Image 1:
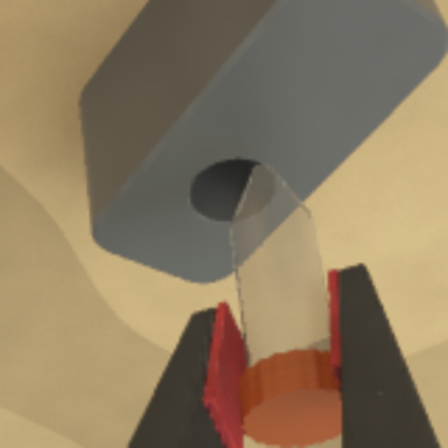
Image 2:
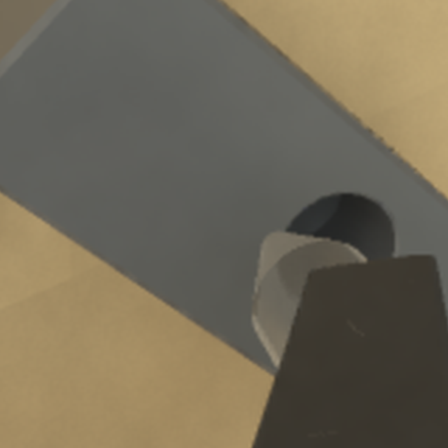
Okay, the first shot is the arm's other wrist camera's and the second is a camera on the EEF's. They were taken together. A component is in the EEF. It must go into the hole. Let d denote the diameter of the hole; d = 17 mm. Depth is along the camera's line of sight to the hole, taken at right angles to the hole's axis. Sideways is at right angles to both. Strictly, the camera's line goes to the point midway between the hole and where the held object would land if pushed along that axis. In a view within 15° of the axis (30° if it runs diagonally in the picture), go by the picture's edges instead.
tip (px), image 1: (263, 170)
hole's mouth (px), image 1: (233, 193)
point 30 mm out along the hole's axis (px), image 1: (258, 310)
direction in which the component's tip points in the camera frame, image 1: [-0.14, -0.81, 0.57]
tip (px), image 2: (275, 244)
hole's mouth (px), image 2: (339, 252)
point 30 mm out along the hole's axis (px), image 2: (425, 367)
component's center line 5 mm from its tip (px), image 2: (289, 263)
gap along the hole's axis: 6.7 mm
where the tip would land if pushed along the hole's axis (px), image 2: (262, 223)
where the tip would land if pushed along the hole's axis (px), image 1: (257, 146)
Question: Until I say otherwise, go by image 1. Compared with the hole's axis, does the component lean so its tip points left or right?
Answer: right
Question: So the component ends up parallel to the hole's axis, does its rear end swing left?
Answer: no
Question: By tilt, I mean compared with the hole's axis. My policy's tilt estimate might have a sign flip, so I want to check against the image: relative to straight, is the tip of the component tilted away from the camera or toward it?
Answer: The tip is tilted toward the camera.
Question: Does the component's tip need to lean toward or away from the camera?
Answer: It needs to lean away from the camera.
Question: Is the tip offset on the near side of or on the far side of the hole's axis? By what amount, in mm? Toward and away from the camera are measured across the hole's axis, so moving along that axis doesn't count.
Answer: near side, 10.5 mm
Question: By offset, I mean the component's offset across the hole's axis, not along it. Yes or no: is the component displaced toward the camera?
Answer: Yes
